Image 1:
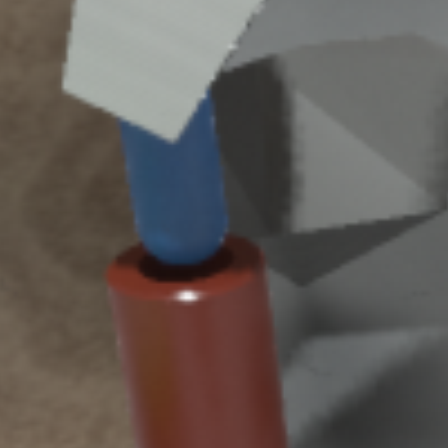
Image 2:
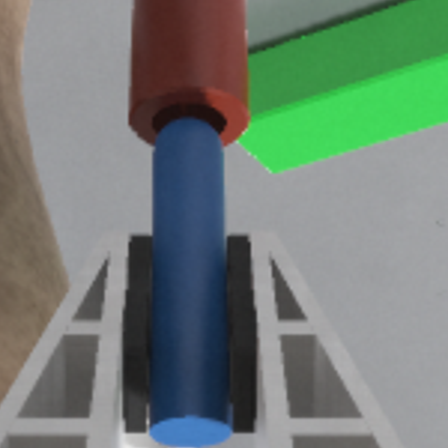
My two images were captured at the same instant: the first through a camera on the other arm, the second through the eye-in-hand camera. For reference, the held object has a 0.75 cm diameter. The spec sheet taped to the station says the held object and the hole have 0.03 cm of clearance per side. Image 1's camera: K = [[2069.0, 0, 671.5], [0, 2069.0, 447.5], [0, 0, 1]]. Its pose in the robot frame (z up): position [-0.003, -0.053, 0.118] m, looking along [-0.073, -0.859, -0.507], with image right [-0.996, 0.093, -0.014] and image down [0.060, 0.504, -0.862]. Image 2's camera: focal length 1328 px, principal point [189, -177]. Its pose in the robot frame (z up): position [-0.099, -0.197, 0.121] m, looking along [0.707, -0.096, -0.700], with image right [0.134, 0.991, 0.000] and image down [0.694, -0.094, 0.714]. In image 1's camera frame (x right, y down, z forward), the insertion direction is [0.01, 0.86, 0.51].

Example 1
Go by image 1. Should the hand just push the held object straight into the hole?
Yes. It's lined up and straight, so push it straight in.
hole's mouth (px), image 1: [185, 261]
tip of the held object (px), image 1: [187, 259]
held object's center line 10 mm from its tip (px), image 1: [171, 148]
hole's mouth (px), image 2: [189, 123]
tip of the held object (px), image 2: [188, 123]
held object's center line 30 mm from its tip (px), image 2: [190, 410]
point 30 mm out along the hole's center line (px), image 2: [188, 409]
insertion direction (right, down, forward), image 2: [0.00, -0.71, 0.70]
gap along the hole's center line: 0 mm
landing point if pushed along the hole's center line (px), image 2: [188, 122]
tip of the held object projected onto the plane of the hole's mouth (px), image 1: [187, 261]
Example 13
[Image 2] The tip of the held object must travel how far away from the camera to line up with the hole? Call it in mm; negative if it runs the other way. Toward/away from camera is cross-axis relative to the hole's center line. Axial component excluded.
0
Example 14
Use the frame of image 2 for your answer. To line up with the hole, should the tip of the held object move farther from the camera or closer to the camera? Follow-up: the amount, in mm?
0 mm
